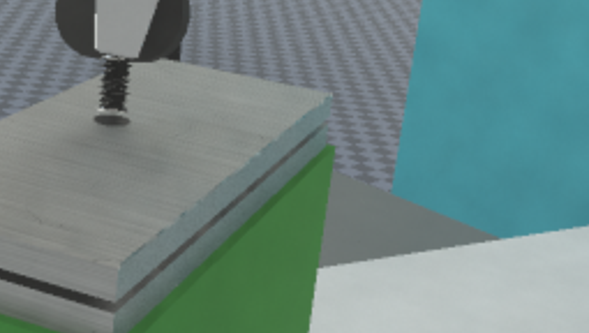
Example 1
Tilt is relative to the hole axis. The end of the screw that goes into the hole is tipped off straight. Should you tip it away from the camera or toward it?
away

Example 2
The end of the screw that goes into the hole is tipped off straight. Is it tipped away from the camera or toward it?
toward

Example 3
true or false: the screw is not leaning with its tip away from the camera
true
